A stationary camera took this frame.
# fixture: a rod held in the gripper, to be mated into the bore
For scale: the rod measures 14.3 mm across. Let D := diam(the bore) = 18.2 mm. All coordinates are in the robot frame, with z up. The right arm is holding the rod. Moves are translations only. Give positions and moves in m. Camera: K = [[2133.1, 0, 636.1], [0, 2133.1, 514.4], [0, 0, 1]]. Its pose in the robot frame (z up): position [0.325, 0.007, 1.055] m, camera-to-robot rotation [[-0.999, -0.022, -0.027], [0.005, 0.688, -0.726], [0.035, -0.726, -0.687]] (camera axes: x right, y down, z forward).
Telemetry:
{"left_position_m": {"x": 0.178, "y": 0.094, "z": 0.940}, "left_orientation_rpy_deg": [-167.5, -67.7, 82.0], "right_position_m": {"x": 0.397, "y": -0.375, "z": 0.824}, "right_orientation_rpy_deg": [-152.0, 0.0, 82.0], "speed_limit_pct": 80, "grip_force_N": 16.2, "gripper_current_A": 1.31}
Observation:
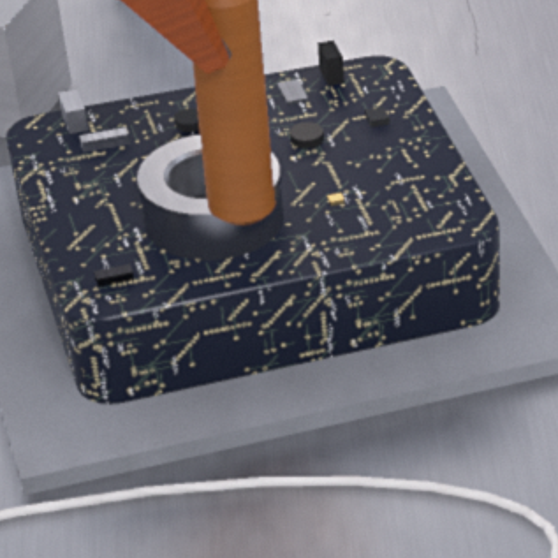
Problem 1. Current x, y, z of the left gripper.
{"x": 0.178, "y": 0.094, "z": 0.940}
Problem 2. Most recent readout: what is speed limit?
80%
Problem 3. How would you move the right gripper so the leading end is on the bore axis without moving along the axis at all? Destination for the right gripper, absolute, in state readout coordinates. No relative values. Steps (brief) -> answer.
Now at {"x": 0.397, "y": -0.375, "z": 0.824}
Move by {"x": 0.009, "y": -0.015, "z": 0.000}
x: 0.397 + 0.009 = 0.406
y: -0.375 - 0.015 = -0.390
z: 0.824 + 0.000 = 0.824
=> {"x": 0.406, "y": -0.390, "z": 0.824}
